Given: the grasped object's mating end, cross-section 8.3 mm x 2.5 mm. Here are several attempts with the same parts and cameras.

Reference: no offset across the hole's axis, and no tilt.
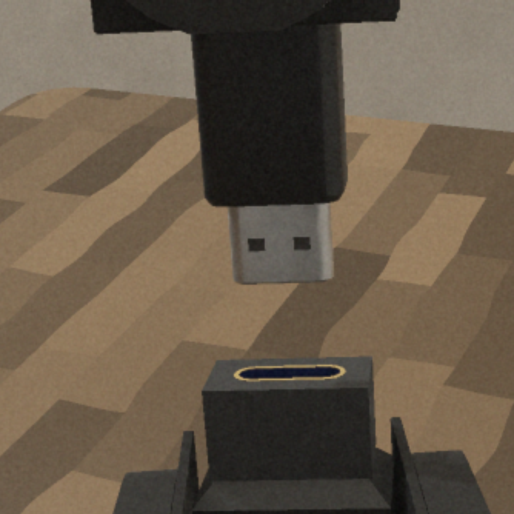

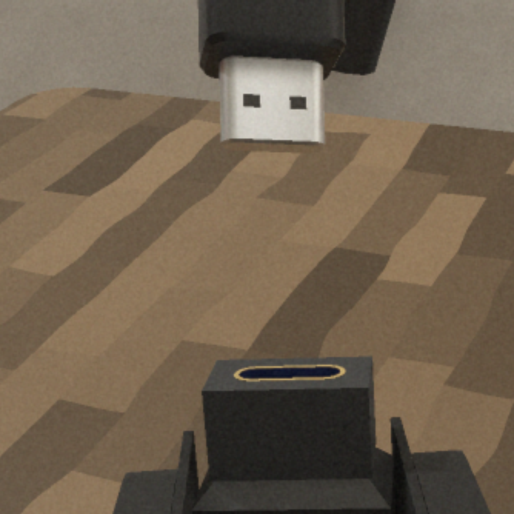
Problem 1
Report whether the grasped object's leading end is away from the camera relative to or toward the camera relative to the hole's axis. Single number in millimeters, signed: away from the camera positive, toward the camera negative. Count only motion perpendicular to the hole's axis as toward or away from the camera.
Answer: 0

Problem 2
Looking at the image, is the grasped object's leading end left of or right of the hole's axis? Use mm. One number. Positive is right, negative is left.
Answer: 0

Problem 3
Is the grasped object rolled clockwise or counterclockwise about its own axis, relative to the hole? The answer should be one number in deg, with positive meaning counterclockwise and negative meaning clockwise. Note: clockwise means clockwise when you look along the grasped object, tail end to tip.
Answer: 17
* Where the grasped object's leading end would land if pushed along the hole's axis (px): (288, 373)

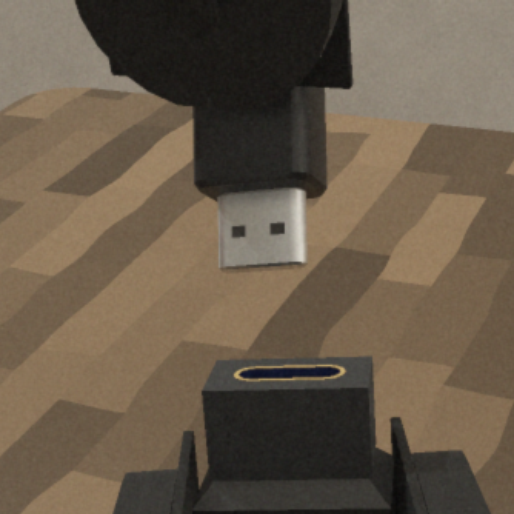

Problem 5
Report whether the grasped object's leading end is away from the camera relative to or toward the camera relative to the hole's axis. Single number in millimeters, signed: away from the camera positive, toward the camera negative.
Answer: 11

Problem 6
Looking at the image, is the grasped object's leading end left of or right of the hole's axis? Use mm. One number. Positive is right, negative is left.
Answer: -2

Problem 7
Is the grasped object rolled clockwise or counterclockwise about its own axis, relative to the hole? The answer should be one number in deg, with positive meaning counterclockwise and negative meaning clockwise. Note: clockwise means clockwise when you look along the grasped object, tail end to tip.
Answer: -10
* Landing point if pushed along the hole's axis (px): (267, 335)

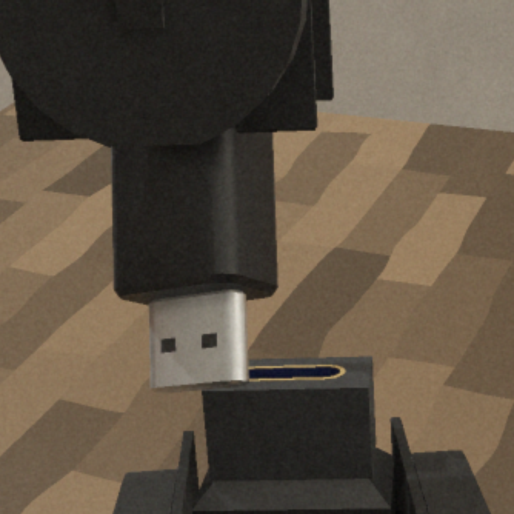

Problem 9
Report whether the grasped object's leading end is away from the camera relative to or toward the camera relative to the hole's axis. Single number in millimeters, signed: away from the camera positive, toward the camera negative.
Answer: -10

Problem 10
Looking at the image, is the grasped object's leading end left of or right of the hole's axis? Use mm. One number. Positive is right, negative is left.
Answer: -7

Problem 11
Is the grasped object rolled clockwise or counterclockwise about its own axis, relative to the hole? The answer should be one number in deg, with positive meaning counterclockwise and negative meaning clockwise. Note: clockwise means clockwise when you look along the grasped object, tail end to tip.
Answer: -22
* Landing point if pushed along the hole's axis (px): (202, 423)

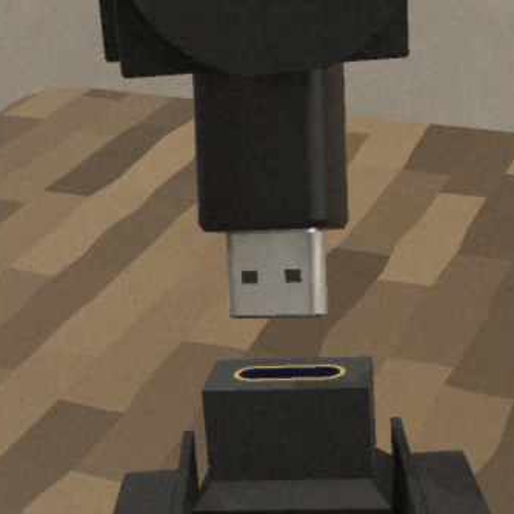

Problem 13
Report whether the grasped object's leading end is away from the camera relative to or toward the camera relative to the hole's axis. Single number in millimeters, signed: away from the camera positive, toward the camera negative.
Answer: -2

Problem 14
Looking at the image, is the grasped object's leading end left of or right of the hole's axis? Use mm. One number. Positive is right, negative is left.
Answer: -1

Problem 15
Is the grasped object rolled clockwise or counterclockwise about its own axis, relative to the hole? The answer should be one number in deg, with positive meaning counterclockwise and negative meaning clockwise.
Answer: -11
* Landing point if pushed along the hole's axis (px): (281, 379)

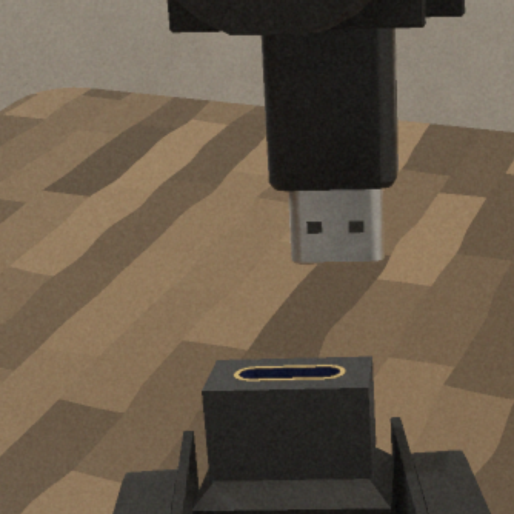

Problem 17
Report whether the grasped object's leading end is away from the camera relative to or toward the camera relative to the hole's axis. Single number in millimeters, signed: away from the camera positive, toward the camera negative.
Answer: 9

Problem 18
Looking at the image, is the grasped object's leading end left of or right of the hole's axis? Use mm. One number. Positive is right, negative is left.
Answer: 5

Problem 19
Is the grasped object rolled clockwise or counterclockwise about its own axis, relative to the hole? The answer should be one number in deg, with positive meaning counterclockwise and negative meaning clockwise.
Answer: -1
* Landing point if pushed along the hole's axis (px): (341, 336)

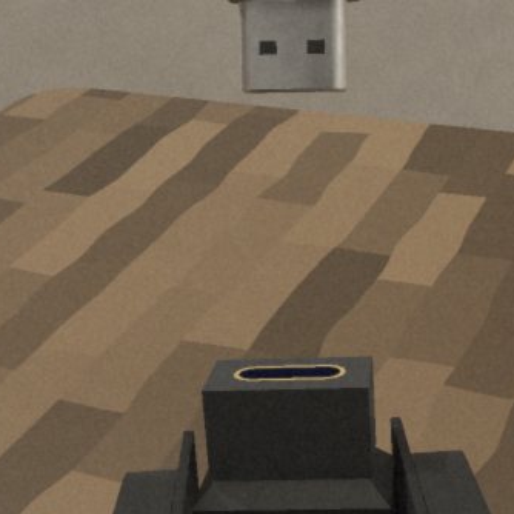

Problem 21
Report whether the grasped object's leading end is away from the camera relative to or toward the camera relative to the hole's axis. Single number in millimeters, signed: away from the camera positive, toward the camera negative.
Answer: 0

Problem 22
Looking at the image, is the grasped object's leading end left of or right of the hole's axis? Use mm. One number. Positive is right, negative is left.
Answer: 2

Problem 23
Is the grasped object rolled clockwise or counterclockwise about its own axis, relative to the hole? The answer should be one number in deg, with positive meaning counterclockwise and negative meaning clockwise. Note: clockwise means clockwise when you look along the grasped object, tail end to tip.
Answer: 0
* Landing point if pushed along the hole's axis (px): (311, 372)

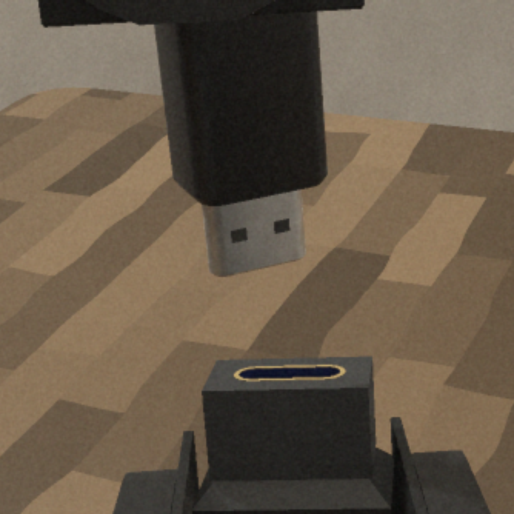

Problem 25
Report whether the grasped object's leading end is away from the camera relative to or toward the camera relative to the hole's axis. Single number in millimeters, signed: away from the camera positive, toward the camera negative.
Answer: 0

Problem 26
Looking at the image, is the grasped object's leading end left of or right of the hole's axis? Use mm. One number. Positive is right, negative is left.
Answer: -2

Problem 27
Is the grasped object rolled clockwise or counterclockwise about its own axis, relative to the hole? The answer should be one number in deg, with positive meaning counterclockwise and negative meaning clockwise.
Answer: 28
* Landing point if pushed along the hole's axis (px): (266, 373)
